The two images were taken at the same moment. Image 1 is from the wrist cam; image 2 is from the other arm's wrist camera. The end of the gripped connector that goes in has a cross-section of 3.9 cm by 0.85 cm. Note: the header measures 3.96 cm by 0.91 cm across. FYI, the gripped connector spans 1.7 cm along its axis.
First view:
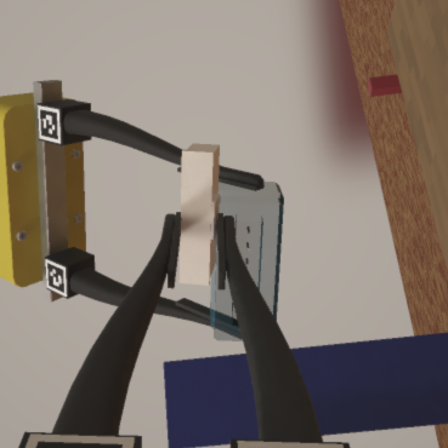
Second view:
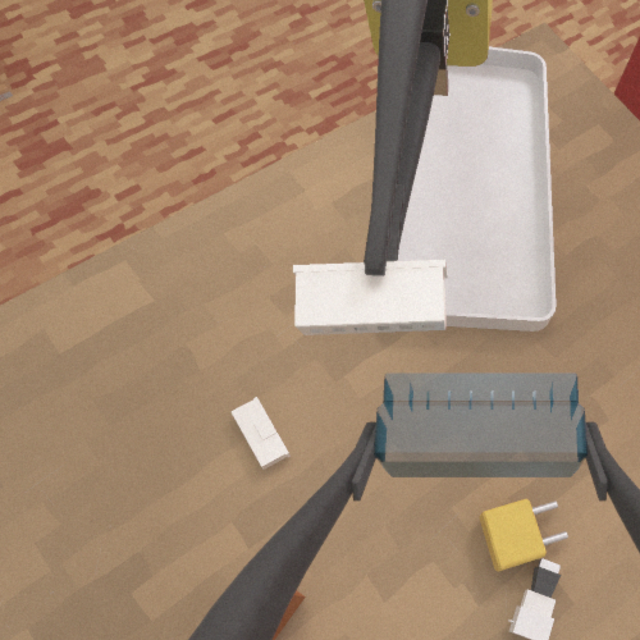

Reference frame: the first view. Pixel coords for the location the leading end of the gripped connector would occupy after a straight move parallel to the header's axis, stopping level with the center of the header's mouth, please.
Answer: (205, 193)
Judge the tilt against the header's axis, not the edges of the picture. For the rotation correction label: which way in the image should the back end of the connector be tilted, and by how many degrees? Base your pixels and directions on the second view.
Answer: Right, 3°
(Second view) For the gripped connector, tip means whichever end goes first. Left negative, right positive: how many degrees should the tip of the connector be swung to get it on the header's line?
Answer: -3°
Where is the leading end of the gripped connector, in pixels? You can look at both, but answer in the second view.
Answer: (372, 328)
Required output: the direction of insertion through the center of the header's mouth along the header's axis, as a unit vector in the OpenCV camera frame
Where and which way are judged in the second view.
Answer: [0.00, 0.94, -0.35]
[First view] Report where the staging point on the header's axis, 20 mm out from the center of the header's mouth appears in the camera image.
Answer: (250, 301)
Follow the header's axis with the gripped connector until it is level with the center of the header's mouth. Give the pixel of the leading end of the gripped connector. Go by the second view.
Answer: (369, 367)
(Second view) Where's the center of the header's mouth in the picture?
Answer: (481, 386)
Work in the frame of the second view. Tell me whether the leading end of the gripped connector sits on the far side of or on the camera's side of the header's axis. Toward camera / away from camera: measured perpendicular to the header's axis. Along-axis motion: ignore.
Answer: Camera's side
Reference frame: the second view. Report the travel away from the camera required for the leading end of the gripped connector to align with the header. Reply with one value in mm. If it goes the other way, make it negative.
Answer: 12.5
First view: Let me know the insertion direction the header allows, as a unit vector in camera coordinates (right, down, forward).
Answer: [0.02, -0.27, 0.96]
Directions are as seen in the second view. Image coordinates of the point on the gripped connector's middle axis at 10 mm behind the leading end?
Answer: (372, 293)
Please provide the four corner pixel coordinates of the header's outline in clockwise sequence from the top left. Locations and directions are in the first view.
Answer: (236, 220), (263, 221), (257, 326), (232, 325)
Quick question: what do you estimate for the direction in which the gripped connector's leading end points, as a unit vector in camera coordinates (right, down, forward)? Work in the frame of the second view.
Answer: [0.04, 0.98, -0.21]
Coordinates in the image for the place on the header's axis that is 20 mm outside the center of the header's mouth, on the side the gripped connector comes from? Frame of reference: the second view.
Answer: (481, 321)
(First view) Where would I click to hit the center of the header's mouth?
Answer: (247, 274)
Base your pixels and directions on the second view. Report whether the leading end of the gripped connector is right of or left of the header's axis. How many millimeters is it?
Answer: Left, 30.4 mm
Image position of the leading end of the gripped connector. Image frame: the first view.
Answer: (204, 204)
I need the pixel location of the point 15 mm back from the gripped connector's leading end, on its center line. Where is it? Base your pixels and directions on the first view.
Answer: (196, 217)
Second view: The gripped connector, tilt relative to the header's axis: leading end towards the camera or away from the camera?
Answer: Away
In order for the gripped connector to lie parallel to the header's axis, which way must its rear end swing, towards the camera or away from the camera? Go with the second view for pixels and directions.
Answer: Away
